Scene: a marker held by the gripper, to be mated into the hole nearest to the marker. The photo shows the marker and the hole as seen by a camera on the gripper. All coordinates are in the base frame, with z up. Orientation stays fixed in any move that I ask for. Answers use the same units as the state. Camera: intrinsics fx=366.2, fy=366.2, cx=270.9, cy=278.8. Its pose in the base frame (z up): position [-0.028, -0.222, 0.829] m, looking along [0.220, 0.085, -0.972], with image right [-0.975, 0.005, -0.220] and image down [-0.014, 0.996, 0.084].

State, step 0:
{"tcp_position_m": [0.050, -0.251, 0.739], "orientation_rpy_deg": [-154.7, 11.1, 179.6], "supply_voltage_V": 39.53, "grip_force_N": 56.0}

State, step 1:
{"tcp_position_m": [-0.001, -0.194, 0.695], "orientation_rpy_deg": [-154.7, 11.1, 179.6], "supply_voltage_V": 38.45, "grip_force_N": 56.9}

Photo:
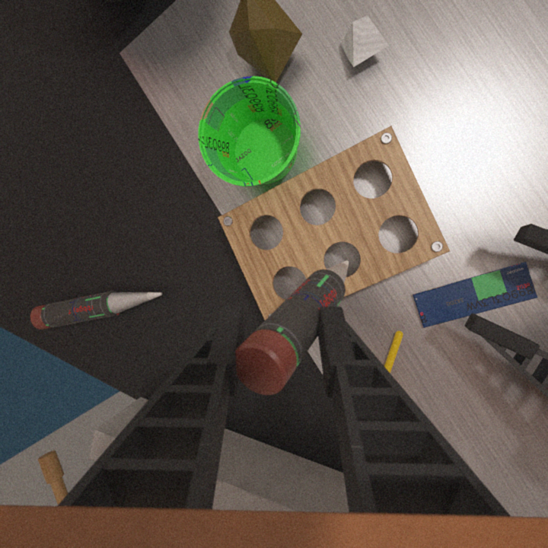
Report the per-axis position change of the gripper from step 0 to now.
[-0.051, 0.057, -0.044]

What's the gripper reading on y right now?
-0.194

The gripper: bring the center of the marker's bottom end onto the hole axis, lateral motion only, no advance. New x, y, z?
[0.002, -0.195, 0.695]

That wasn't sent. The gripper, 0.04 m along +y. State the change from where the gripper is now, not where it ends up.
[0.000, 0.040, 0.000]

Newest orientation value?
[-154.7, 11.1, 179.6]
